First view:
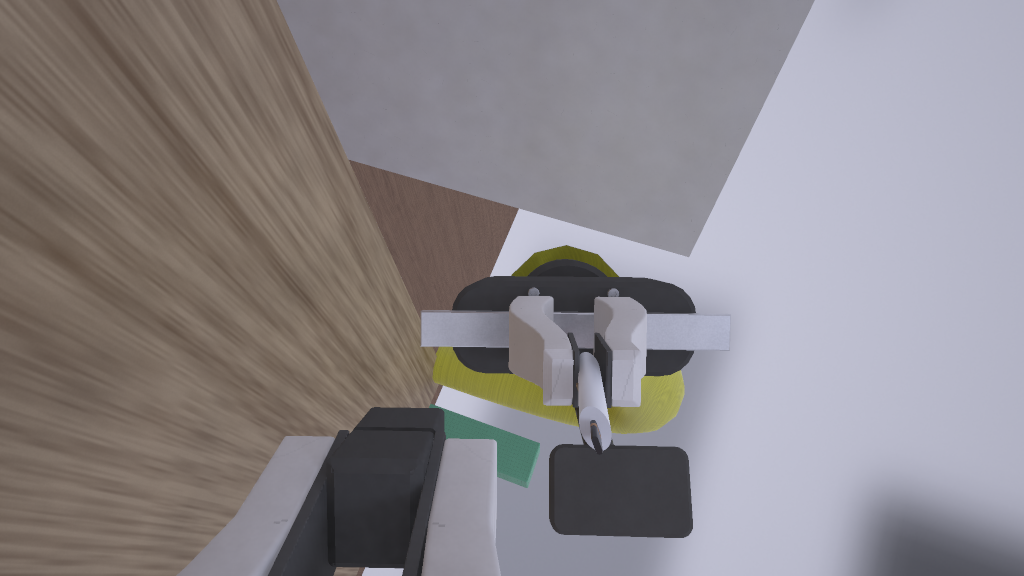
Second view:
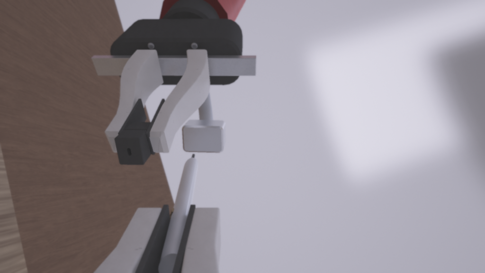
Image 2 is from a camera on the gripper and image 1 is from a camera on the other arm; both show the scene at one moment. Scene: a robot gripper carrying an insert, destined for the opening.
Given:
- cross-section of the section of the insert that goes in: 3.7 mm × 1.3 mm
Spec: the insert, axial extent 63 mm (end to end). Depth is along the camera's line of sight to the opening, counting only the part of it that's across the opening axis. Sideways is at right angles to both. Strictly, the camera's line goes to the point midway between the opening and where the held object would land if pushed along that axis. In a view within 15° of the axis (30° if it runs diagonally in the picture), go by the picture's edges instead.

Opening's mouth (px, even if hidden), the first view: [407, 450]
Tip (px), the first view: [597, 445]
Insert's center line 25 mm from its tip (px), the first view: [592, 405]
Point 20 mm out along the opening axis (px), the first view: [425, 414]
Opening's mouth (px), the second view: [129, 151]
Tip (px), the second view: [192, 156]
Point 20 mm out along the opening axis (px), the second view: [110, 172]
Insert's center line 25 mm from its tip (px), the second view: [186, 186]
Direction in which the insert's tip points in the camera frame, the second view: [-0.07, -0.40, 0.91]
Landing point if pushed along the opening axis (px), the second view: [195, 150]
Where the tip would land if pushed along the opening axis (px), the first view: [602, 460]
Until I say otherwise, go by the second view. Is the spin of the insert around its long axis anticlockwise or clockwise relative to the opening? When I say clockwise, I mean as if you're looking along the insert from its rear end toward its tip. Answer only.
Clockwise
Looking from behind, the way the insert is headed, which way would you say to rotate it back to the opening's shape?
Counterclockwise.
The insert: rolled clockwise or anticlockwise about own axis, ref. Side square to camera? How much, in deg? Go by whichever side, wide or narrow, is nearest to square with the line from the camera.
Hard to tell from this view: probably between 24° clockwise and 14° anticlockwise. A closer look or another angle would help.
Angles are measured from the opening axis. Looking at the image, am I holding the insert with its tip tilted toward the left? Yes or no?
Yes
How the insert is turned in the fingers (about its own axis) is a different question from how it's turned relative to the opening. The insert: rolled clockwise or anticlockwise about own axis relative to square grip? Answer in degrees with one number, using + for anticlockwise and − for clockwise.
-21
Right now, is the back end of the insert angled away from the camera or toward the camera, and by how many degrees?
Toward the camera, 3 degrees
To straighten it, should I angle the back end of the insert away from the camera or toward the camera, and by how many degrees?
Away from the camera, 3 degrees
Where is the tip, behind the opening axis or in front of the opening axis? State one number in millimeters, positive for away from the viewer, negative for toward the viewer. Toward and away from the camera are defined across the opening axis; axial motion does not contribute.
-20
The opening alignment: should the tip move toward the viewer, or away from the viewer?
Away
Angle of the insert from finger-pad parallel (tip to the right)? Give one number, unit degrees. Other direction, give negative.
-3
